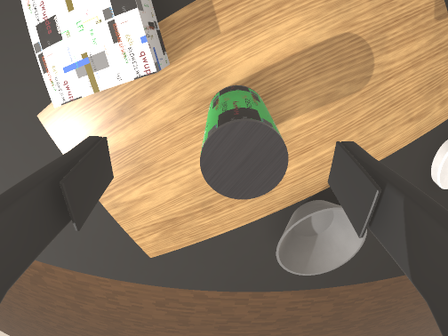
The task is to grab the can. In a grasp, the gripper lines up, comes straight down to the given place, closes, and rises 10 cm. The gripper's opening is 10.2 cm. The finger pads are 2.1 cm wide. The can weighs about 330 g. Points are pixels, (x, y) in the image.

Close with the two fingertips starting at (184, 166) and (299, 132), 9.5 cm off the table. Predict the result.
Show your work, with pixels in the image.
Way in: clear.
The fingers overlap it by 2.7 cm from their tips.
Width at the pads: 6.5 cm
Once gripped, the pads press on it head-on.
Weight: about 330 g
Center of mass: (240, 132), 0.1 cm horizontally from the middle of where it's gripped
The pads can hold that.
Answer: It's held firmly, and lifts cleanly.
